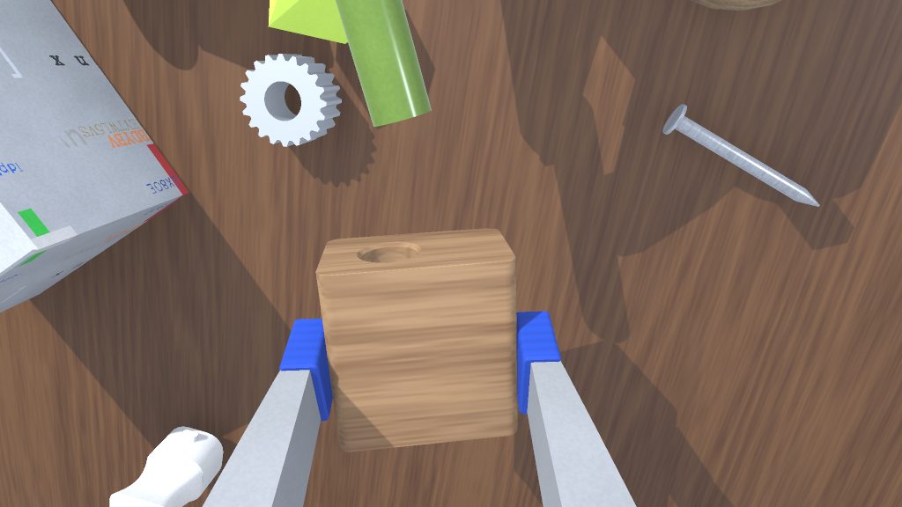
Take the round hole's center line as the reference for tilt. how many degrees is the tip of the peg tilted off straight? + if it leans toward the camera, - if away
+2°

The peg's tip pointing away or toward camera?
toward

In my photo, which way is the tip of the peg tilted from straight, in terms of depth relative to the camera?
Toward the camera

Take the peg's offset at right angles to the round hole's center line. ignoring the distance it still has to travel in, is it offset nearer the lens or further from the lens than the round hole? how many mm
nearer the lens, 2.7 mm

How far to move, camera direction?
2.7 mm away from the camera.

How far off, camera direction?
2.7 mm too close to the camera.

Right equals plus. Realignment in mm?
-4.8 mm

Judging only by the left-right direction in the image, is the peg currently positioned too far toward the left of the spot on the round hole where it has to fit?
No

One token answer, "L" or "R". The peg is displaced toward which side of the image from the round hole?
R

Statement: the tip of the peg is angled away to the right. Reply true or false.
true
